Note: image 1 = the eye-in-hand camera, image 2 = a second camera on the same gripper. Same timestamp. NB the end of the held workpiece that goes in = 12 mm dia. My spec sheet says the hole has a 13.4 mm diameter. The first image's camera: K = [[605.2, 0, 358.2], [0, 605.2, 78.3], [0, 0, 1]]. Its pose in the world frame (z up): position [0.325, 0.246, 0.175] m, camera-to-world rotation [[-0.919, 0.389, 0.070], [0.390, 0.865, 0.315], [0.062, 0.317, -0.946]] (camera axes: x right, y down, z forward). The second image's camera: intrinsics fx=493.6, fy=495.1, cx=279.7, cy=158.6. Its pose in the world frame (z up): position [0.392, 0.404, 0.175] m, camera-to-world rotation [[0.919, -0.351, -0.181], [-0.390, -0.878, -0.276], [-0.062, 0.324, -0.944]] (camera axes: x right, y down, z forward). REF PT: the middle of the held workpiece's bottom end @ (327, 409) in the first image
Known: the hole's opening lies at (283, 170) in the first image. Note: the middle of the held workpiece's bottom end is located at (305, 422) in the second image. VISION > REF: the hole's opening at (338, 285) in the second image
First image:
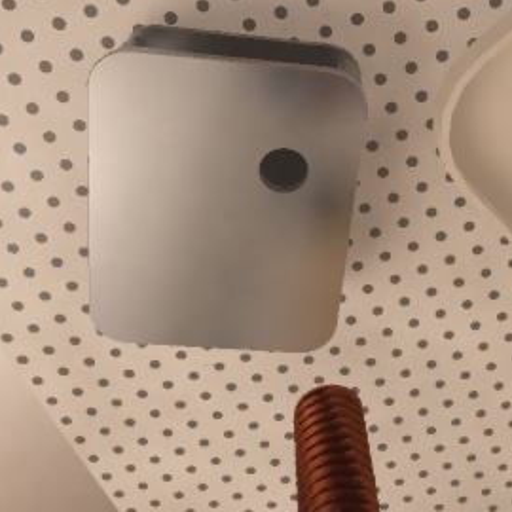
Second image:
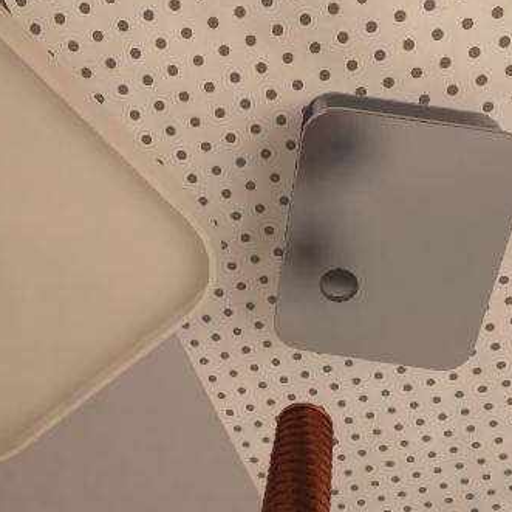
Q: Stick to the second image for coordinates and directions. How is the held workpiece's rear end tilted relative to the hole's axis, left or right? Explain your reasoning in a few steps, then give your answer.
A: Leading end at (305, 422)
10 mm back along its center line: (300, 466)
If it were straight, that would be at (304, 466)
The difference has a component of 4.1 px left
At about 5.29 px/mm, that's 4.1 / 5.29 = 0.8 mm
Its rear end leans asin(0.8 / 10) = 5° that way, so its leading end points right
So: left
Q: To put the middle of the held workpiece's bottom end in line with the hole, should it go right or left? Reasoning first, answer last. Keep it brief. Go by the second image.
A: Leading end at (305, 422), hole at (338, 285)
Gap along the axis ≈ 67.8 mm
Pushed straight in, it lands at (308, 256)
Its miss has a component of 29.6 px left
Scale that way ≈ 2.95 px/mm
Offset = 29.6 / 2.95 = 10.0 mm
So: right
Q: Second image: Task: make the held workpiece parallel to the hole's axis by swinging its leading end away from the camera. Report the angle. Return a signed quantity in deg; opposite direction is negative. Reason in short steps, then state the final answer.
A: Leading end at (305, 422)
10 mm back along its center line: (300, 466)
If it were straight, that would be at (304, 466)
The difference has a component of 0.0 px closer to the camera
At about 3.97 px/mm, that's 0.0 / 3.97 = 0.0 mm
Its rear end leans asin(0.0 / 10) = 0° that way
So: 0
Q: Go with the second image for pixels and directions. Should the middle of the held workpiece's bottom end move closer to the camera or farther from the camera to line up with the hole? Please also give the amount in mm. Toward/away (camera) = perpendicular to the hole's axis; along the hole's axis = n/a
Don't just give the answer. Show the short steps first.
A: The second image: leading end at (305, 422), hole at (338, 285)
The first image: leading end at (327, 409), hole at (283, 170)
Let g be the gap along the axis, d the offset away from the second image's camera, and s the offset to the right in the second image
s ≈ -10.0 mm
In the second image it looks 27.0 mm out along the axis: 0.55 g + 0.83 d + 0.04 s = 27.0
In the first image it looks 39.3 mm out along the axis: 0.46 g - 0.87 d + 0.18 s = 39.3
Solving: g = 67.4 mm, d = -11.6 mm
So: 11.6 mm farther
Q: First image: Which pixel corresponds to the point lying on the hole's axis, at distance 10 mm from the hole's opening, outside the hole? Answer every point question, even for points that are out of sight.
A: (281, 188)
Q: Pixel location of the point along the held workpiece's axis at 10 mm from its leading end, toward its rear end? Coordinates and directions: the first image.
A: (333, 463)
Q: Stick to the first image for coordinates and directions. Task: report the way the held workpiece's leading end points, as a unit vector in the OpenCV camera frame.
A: [-0.14, -0.31, 0.94]
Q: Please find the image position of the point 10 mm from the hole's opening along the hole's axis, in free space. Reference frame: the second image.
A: (340, 303)
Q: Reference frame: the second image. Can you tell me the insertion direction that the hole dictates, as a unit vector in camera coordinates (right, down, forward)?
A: [0.06, -0.32, 0.94]
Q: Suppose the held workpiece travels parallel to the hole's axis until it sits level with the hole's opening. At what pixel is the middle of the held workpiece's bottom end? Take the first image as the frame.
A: (324, 205)
